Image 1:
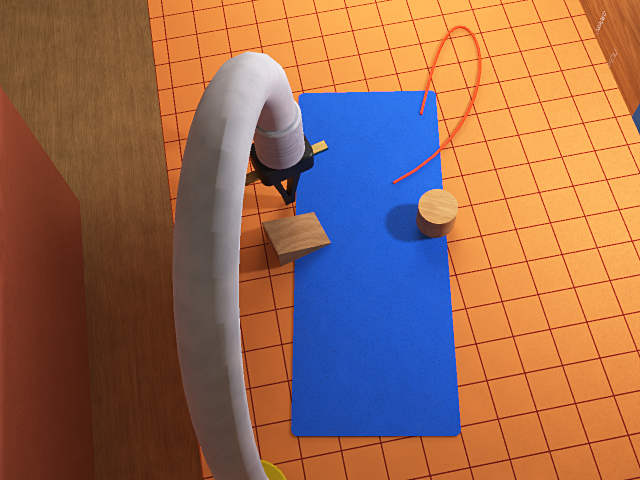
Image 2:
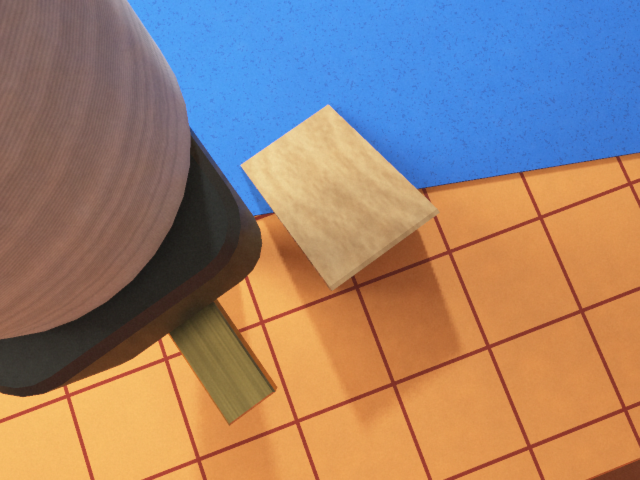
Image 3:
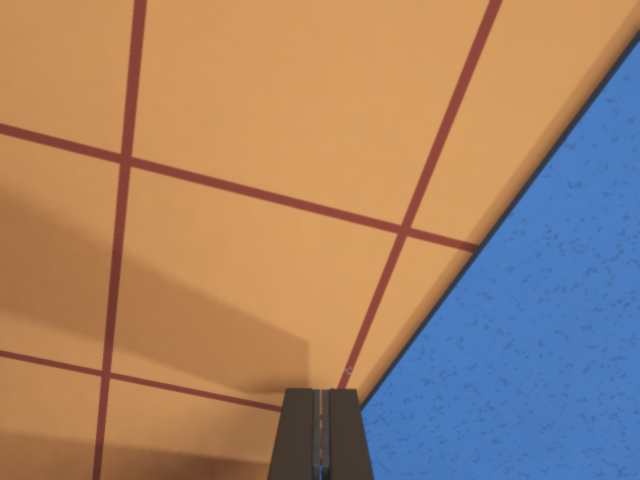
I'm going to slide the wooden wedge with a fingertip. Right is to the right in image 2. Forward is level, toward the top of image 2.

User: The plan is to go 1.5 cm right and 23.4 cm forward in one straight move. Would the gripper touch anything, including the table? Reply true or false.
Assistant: true
